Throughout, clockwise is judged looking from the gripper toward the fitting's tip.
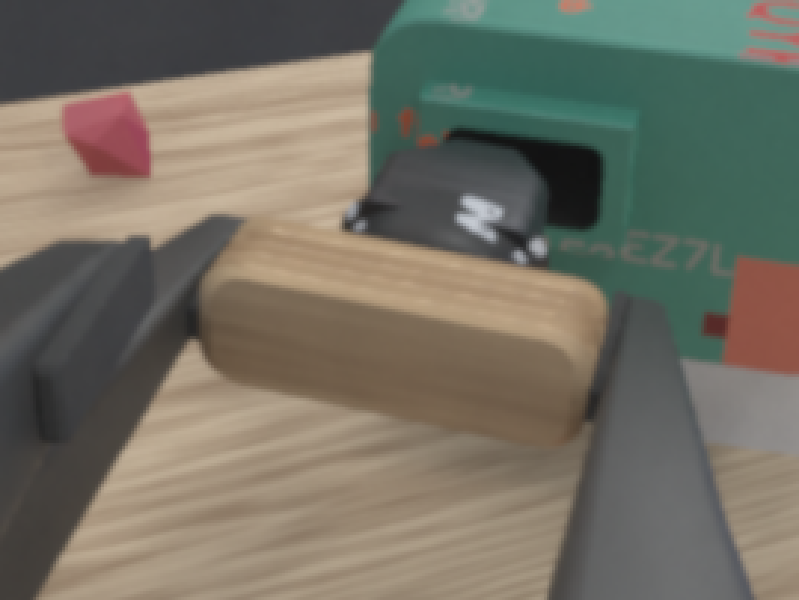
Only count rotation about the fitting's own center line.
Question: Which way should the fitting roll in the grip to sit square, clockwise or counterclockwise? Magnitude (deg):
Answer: 0°
